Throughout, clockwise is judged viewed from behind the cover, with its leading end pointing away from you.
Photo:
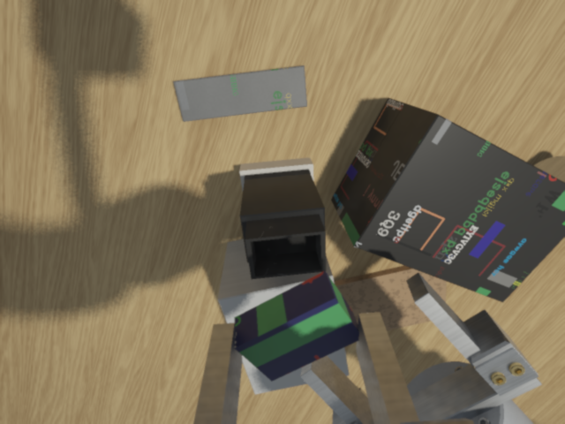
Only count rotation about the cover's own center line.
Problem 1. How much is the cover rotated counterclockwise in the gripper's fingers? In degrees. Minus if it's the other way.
25

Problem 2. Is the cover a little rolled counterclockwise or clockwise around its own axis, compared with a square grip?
counterclockwise
